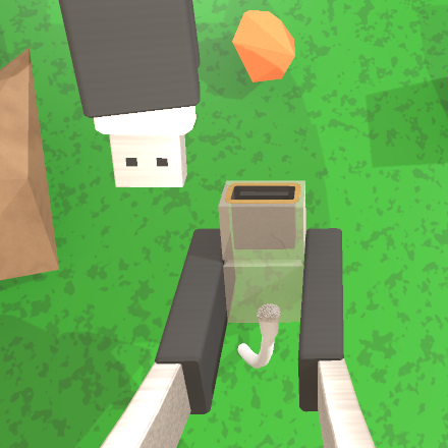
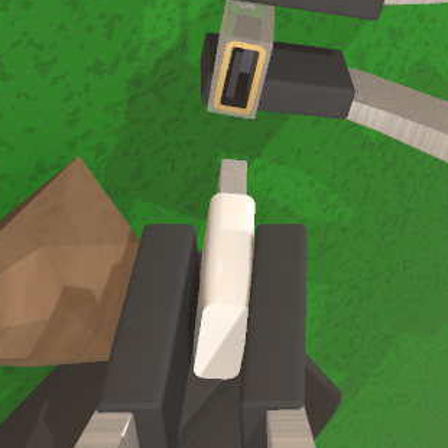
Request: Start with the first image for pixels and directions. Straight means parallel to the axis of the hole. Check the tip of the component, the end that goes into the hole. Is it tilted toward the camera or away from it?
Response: Away from it
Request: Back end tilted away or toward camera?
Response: toward
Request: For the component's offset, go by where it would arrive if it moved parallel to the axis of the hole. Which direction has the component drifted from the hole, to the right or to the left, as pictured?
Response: It has drifted to the left.
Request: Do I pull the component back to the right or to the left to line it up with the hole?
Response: right
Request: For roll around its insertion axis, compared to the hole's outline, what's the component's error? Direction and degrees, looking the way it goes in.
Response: Counterclockwise 3°
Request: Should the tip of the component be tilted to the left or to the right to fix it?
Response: The tip should be tilted to the right.
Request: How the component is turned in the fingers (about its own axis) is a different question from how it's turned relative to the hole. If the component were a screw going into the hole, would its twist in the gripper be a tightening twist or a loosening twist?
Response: It would be a tightening twist of 9 degrees.
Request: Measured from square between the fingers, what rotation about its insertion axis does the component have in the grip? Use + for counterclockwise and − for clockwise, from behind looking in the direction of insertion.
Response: -9°
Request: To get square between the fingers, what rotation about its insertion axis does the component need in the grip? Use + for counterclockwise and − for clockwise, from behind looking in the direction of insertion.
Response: 9°
